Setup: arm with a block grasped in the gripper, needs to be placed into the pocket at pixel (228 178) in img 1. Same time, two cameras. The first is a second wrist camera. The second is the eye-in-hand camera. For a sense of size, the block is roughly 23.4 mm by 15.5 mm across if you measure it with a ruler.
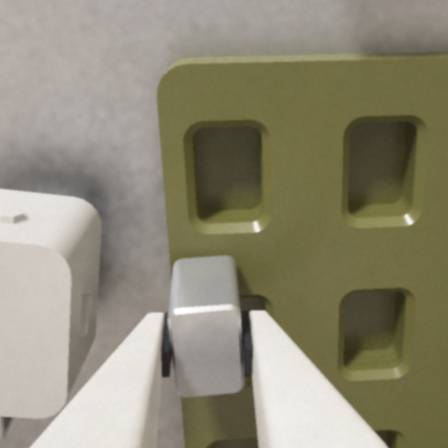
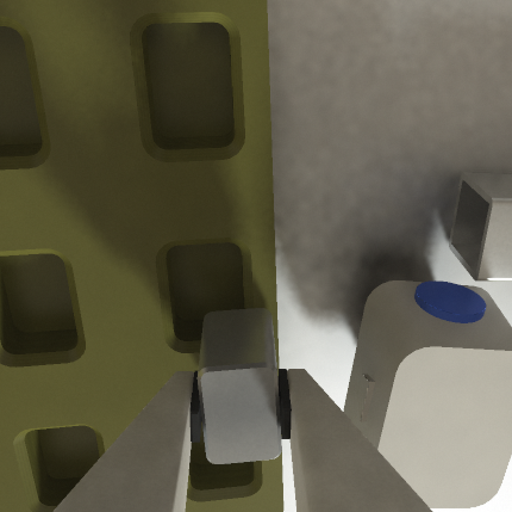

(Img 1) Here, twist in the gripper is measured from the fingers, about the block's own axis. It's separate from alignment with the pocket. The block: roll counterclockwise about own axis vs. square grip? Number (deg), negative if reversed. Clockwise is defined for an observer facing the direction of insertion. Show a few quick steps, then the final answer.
Across its leading end, its midline runs from [179, 298] to [234, 294]
Square in the fingers, that would run from [179, 296] to [234, 295]
So it's rolled about 4° counterclockwise
=> 4

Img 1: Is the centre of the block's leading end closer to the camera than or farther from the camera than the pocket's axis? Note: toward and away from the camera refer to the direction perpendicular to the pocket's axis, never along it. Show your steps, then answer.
Img 1: leading end at [207, 296], pocket at [228, 178]
Img 2: leading end at [240, 352], pocket at [220, 457]
Let g be the gap along the axis, d the offset away from img 1's camera, and s the offset to the right in img 1
s ≈ -4.0 mm
In img 1 it looks 30.2 mm out along the axis: 0.3 g + 0.95 d + 0.04 s = 30.2
In img 2 it looks -22.9 mm out along the axis: 0.67 g - 0.75 d - 0.03 s = -22.9
Solving: g = 1.0 mm, d = 31.6 mm
=> farther

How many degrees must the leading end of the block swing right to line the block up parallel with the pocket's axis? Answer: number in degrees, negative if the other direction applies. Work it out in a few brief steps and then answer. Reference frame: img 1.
Leading end at [207, 296]
20 mm back along its center line: [207, 342]
If it were straight, that would be at [204, 339]
The difference has a component of 3.3 px right
At about 4.46 px/mm, that's 3.3 / 4.46 = 0.7 mm
Its tail end leans asin(0.7 / 20) = 2° that way, so its leading end points left
=> 2

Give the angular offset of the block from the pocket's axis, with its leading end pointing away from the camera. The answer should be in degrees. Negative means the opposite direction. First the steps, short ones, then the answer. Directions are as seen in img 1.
If it were straight, the block would be seen about 28° from end-on
It's seen about 31° from end-on
Its tail end leans 31 - 28 = 3° farther from the camera, so its leading end points closer to the camera
=> -3

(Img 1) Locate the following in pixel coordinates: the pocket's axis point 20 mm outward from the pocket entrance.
[228, 207]

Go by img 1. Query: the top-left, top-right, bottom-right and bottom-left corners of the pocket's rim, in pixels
[190, 129], [262, 127], [264, 224], [197, 227]

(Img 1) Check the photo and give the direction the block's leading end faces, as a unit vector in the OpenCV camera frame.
[-0.10, -0.37, 0.92]

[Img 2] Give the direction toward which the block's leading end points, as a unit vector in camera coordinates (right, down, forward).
[-0.10, -0.37, 0.92]

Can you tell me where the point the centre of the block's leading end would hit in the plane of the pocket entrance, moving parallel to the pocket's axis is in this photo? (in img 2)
[240, 350]

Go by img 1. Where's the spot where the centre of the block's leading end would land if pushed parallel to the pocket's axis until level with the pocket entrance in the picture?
[207, 294]

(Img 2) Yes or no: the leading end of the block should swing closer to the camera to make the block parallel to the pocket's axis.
yes

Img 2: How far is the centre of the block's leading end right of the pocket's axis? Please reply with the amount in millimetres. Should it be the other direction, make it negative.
5.8

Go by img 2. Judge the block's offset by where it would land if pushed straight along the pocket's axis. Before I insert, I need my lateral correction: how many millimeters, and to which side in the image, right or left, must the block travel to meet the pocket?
5.8 mm, left
